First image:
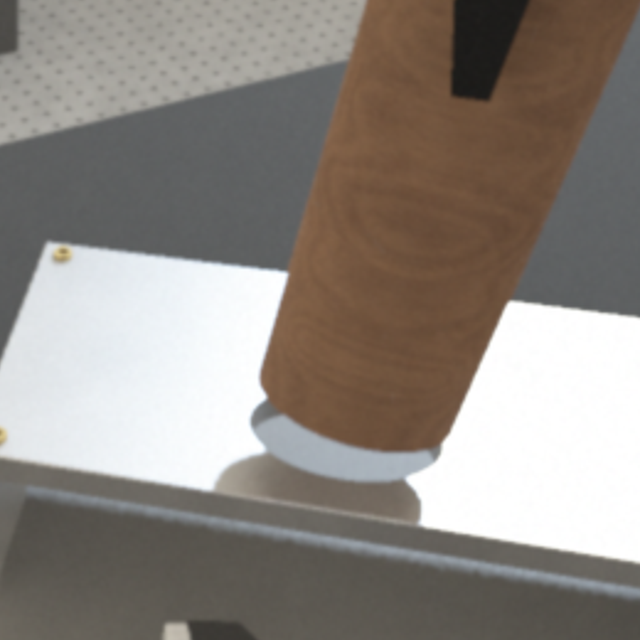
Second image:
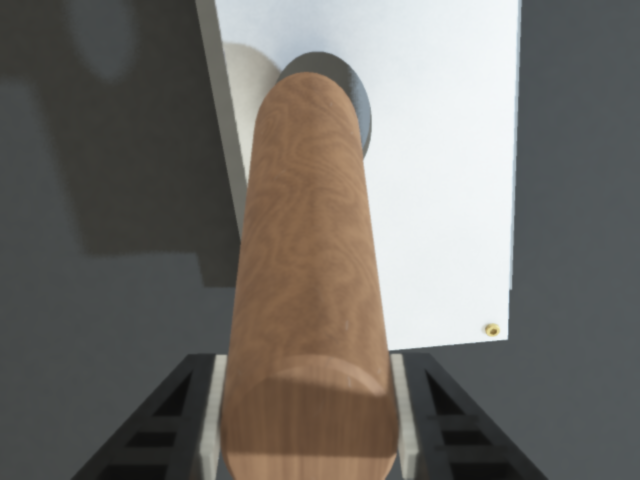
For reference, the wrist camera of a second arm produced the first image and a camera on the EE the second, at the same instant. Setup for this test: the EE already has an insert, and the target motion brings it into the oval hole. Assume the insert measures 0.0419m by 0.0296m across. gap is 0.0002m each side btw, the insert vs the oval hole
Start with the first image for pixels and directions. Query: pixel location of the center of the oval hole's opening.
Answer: (345, 432)

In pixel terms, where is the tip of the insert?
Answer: (353, 403)

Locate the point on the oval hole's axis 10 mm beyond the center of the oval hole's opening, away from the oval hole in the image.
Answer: (352, 398)

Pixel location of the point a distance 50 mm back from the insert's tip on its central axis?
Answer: (423, 210)

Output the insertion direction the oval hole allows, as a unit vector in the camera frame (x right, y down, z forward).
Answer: [0.03, 0.74, 0.67]

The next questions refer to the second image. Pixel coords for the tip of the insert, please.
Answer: (306, 140)

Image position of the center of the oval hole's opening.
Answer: (321, 122)

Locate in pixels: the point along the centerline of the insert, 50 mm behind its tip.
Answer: (307, 249)

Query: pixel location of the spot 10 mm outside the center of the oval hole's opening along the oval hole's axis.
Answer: (321, 135)

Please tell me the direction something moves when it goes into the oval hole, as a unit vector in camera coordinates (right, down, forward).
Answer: [-0.02, -0.51, 0.86]

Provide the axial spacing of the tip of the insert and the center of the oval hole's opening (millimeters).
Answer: 12 mm

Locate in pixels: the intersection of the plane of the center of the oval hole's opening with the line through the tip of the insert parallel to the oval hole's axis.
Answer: (306, 124)

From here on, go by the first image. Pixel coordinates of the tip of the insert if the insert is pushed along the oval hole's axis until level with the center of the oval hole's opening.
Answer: (344, 445)

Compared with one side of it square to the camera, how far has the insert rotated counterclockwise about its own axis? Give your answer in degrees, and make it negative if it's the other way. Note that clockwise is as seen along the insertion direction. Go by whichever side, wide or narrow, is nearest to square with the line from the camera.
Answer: 3

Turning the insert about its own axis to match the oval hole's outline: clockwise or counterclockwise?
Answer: Counterclockwise

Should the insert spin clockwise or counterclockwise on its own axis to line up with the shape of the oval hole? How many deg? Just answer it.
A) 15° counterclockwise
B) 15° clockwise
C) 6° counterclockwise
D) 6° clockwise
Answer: C

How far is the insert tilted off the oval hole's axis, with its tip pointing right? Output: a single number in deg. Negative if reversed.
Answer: -6

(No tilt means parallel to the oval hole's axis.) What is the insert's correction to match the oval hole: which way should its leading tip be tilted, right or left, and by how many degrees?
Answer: Right, 6 degrees

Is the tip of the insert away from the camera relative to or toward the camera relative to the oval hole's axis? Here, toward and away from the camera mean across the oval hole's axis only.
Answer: Toward

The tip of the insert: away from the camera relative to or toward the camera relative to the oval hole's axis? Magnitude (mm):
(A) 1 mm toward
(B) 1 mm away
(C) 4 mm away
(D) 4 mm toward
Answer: D

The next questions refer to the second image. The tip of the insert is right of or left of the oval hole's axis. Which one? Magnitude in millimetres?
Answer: Left, 4 mm

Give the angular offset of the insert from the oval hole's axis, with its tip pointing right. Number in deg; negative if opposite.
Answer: 0

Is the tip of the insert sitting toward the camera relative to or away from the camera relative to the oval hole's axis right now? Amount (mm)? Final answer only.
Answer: 0 mm

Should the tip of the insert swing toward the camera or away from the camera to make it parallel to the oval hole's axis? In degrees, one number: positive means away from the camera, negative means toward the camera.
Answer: 6
